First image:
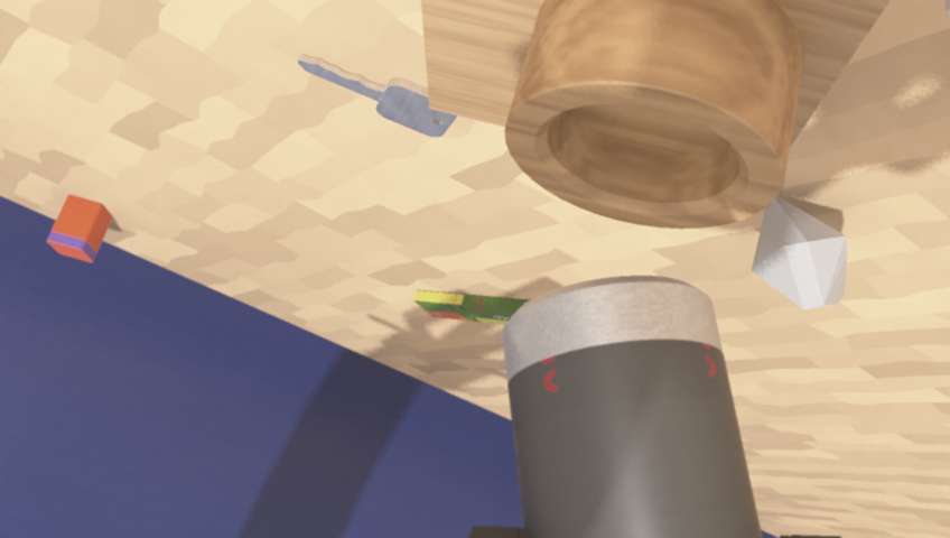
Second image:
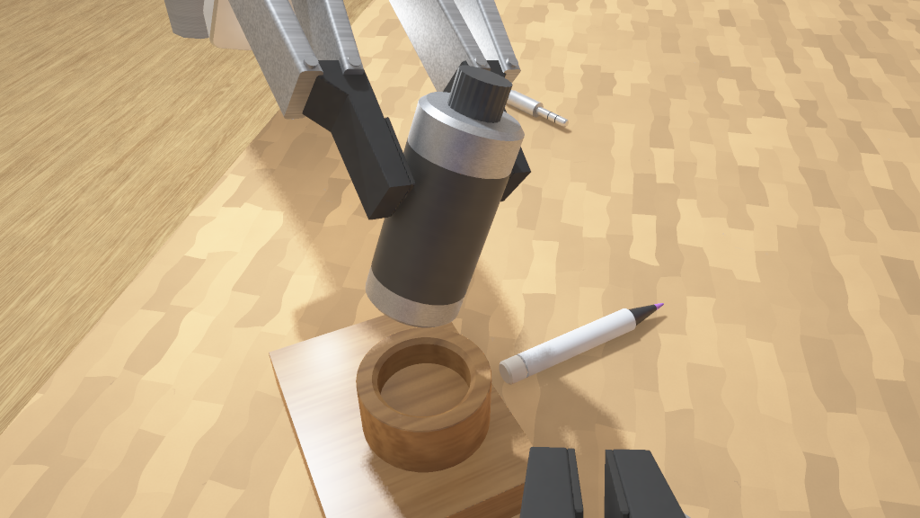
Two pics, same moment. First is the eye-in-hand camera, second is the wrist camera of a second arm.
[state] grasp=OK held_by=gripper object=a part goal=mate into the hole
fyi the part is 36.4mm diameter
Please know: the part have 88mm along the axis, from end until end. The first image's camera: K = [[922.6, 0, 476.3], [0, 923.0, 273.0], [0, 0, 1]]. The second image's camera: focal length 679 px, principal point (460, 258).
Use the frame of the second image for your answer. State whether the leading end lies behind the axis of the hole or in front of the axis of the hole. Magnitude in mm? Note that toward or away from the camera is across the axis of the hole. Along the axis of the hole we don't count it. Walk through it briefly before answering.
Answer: The second image: leading end at (411, 301), hole at (423, 375)
The first image: leading end at (604, 312), hole at (638, 165)
Let g be the gap along the axis, d the offset away from the second image's camera, and s the offset to the right in the second image
s ≈ -3.2 mm
In the second image it looks 27.6 mm out along the axis: 0.65 g + 0.76 d + 0.01 s = 27.6
In the first image it looks 25.9 mm out along the axis: 0.88 g - 0.44 d + 0.19 s = 25.9
Solving: g = 33.8 mm, d = 7.4 mm
=> 7.4 mm behind
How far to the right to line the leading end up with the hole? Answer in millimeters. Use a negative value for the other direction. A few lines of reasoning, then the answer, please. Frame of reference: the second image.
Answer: Leading end at (411, 301), hole at (423, 375)
Gap along the axis ≈ 33.9 mm
Pushed straight in, it lands at (415, 362)
Its miss has a component of 7.9 px to the left
Scale that way ≈ 2.48 px/mm
Offset = 7.9 / 2.48 = 3.2 mm
=> 3.2
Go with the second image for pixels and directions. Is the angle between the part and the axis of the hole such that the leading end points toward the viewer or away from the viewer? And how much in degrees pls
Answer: 10° toward
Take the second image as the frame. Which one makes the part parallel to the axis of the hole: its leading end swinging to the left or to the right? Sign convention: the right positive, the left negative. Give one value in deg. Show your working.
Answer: Leading end at (411, 301)
50 mm back along its center line: (450, 182)
If it were straight, that would be at (404, 190)
The difference has a component of 47.4 px to the right
At about 2.98 px/mm, that's 47.4 / 2.98 = 15.9 mm
Its back end leans asin(15.9 / 50) = 19° that way, so its leading end points to the left
=> 19
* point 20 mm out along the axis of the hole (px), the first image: (617, 257)
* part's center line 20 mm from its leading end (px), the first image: (622, 424)
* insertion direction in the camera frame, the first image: [0.26, -0.90, 0.34]
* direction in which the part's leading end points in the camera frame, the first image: [-0.10, -0.92, 0.39]
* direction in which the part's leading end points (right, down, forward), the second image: [-0.30, 0.84, 0.45]
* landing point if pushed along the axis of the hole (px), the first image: (643, 144)
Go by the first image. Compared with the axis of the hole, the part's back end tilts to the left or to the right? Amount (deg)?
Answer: 21° right
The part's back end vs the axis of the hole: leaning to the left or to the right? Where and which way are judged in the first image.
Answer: right
